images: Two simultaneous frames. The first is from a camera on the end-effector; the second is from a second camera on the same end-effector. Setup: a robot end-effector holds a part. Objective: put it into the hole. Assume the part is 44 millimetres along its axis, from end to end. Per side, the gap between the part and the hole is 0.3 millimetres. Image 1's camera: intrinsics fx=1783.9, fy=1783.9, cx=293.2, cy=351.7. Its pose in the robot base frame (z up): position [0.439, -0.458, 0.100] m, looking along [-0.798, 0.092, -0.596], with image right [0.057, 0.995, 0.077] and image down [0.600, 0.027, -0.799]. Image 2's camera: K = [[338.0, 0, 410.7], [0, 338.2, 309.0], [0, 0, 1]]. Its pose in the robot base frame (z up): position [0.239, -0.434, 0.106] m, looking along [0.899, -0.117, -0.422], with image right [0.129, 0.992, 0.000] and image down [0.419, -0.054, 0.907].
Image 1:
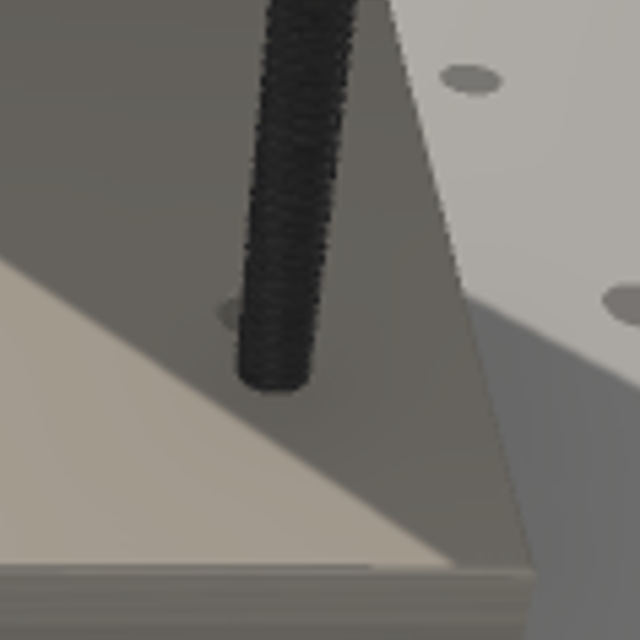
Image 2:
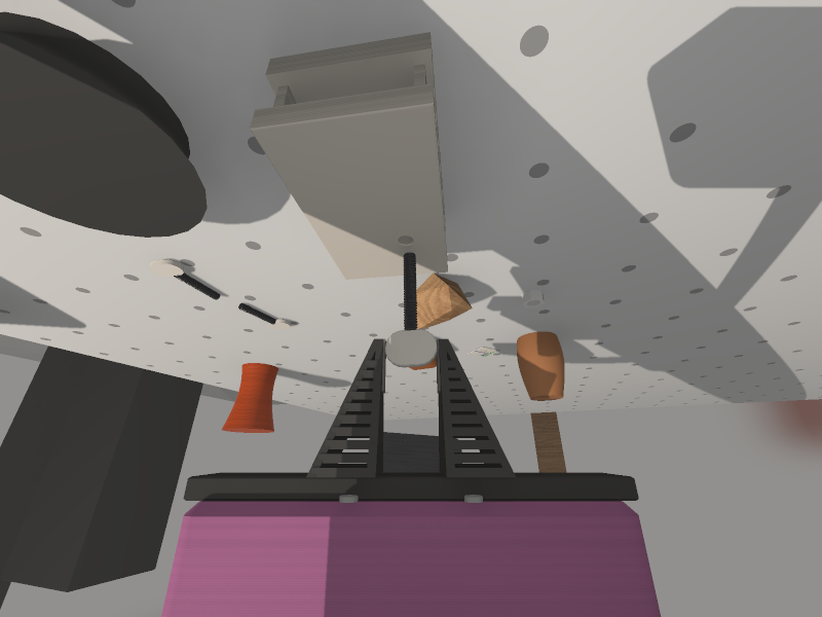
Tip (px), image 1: (272, 372)
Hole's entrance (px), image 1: (260, 312)
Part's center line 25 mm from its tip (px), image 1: (310, 22)
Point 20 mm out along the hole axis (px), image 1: (281, 46)
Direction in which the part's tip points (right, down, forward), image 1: [-0.09, 0.78, 0.62]
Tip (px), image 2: (409, 255)
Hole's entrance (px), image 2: (405, 240)
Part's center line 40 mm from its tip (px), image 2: (411, 354)
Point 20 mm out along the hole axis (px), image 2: (405, 288)
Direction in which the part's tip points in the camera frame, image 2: [-0.02, -0.92, 0.39]
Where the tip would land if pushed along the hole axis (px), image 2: (409, 253)
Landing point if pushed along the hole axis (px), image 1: (271, 385)
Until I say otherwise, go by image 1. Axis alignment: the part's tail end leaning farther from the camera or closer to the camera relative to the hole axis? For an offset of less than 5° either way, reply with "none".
none
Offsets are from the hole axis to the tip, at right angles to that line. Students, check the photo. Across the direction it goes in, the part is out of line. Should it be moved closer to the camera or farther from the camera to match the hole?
Farther
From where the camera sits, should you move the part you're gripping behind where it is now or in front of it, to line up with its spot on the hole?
Behind
